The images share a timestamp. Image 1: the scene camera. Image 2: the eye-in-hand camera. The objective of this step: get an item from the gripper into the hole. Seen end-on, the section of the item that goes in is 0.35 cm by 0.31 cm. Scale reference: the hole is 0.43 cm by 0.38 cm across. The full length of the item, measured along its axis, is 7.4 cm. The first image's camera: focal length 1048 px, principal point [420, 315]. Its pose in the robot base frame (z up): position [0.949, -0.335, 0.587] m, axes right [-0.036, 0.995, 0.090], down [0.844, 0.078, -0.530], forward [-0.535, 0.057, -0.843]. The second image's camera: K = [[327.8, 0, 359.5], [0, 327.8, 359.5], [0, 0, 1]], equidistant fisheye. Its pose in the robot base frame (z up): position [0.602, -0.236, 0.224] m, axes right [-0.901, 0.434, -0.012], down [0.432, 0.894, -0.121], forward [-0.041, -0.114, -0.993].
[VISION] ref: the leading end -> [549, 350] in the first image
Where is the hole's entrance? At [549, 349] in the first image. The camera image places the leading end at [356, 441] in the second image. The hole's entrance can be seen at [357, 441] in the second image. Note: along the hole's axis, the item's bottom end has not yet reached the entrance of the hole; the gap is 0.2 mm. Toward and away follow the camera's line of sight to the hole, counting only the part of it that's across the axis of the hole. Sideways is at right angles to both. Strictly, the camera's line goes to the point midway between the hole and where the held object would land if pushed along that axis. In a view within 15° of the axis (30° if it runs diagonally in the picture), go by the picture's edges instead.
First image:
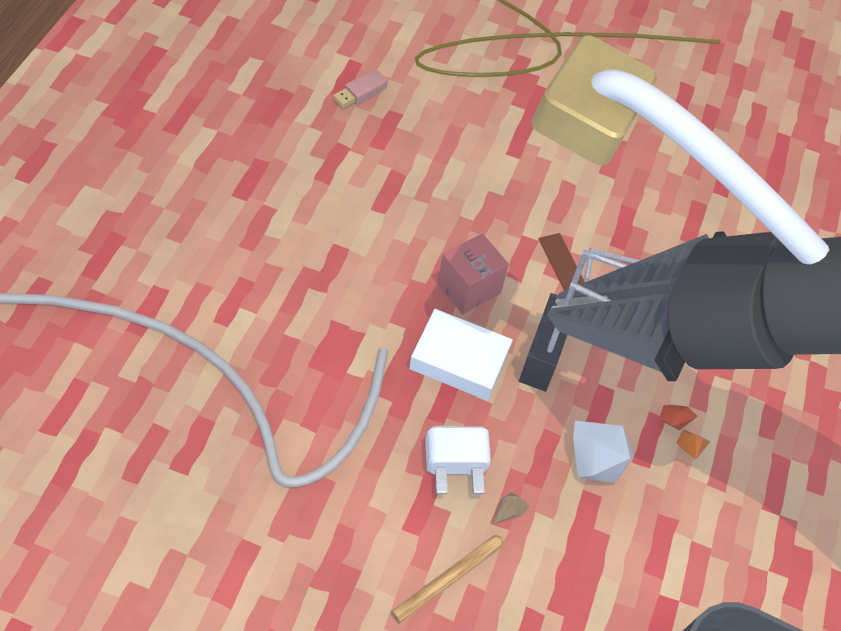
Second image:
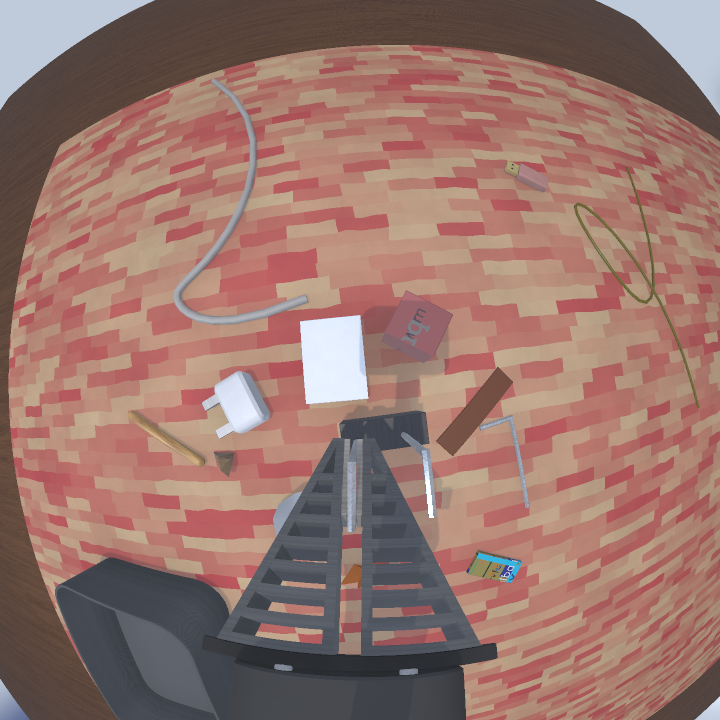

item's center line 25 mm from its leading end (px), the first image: [557, 329]
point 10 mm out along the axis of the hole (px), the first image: [552, 341]
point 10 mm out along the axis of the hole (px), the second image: [357, 443]
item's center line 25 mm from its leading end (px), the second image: [355, 447]
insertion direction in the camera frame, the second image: [0.01, 0.12, 0.99]
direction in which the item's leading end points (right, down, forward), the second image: [0.01, 0.13, 0.99]
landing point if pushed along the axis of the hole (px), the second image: [356, 441]
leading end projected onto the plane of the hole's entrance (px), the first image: [549, 351]
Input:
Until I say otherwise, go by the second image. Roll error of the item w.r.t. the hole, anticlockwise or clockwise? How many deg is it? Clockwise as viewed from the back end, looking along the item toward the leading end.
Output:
Can't tell exactly from this view: probably between 40 degrees clockwise and 1 degree clockwise. A closer look or another angle would help.
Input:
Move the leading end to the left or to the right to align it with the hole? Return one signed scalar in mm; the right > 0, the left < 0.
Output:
0.8
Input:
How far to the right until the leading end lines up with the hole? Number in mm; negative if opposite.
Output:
0.8
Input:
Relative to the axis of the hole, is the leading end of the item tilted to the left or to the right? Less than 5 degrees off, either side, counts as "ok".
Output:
ok
